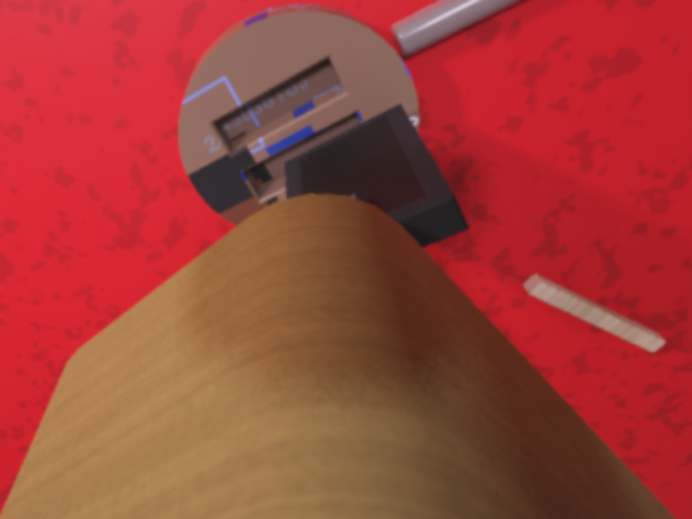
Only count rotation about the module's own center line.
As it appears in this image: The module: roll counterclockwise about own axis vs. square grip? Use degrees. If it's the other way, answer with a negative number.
-13.0

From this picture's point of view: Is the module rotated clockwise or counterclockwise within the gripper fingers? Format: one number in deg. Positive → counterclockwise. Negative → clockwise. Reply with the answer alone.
-13.0

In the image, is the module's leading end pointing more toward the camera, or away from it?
away

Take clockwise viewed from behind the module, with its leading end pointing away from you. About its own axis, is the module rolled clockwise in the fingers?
yes
